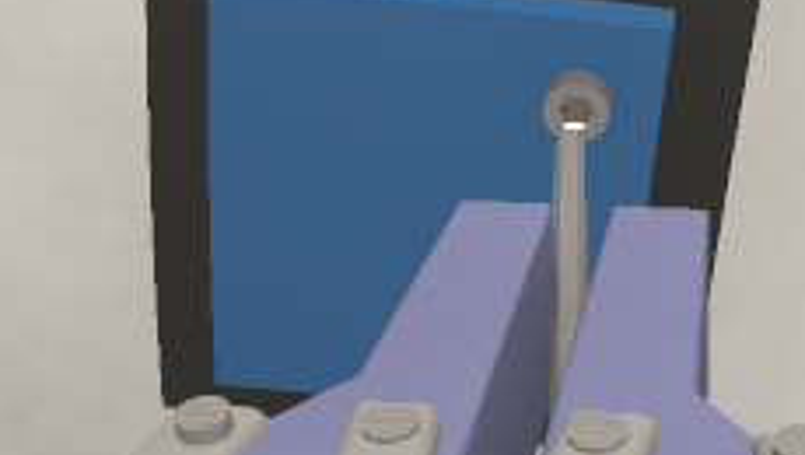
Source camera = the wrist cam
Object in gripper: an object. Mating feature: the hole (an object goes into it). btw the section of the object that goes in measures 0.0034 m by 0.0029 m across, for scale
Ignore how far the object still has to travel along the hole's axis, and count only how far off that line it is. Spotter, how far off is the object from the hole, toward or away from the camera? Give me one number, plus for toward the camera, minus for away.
+1.1 mm

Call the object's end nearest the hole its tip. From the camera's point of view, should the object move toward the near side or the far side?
Toward the far side.

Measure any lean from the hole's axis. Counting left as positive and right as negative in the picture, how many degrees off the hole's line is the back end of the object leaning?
-5°

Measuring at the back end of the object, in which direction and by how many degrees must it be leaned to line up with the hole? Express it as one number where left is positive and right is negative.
+5°
